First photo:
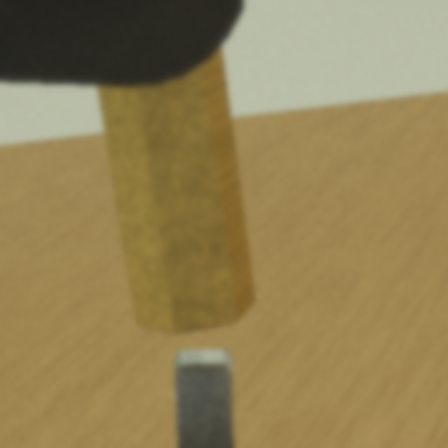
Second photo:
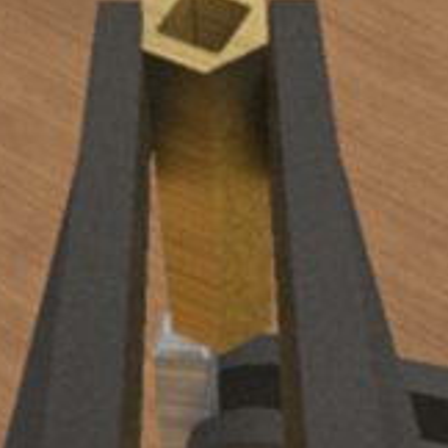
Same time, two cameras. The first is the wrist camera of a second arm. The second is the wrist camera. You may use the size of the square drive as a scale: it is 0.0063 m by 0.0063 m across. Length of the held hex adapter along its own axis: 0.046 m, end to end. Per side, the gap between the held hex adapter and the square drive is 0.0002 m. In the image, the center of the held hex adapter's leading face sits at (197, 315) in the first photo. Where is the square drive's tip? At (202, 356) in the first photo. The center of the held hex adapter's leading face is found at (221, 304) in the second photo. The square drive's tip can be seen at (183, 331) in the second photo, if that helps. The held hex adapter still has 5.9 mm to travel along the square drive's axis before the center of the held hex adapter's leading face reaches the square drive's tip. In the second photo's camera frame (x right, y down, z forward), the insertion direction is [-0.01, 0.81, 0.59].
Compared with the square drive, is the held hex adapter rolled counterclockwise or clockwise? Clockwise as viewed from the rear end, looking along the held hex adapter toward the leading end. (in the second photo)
clockwise
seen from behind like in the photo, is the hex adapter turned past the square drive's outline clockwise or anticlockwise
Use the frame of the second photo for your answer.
clockwise
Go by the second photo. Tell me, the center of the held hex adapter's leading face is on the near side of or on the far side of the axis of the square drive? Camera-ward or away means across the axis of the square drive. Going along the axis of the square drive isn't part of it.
near side
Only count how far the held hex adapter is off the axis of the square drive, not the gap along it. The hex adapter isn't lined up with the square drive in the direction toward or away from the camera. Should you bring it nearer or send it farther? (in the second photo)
Farther
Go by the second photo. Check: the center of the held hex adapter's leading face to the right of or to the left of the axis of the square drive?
right
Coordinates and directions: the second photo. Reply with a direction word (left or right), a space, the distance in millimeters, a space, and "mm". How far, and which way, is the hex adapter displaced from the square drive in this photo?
right 4.3 mm
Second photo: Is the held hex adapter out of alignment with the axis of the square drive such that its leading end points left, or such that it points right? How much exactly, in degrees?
right, 1°
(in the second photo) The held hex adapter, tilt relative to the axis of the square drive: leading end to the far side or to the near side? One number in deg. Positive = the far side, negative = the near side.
6
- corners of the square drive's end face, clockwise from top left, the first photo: (178, 349), (226, 348), (227, 363), (178, 364)
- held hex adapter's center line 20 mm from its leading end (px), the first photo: (168, 122)
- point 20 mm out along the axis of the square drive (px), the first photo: (197, 172)
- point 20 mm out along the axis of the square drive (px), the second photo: (177, 210)
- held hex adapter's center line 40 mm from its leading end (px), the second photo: (206, 63)
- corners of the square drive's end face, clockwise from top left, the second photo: (165, 311), (210, 315), (203, 352), (156, 348)
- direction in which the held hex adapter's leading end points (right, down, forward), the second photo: [0.00, 0.74, 0.68]
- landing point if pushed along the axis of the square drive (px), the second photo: (222, 339)
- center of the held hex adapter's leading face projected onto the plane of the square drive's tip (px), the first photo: (198, 369)
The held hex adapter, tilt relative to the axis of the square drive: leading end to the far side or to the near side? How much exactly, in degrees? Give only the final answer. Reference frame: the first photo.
0°
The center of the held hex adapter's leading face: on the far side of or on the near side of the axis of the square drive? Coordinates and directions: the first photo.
near side
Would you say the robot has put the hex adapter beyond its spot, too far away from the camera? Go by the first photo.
No
